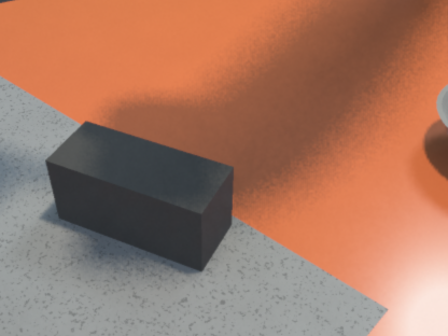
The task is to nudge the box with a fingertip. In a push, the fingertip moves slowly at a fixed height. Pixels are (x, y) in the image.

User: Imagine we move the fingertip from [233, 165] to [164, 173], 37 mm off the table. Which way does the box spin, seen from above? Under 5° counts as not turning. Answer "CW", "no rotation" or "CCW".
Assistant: CW
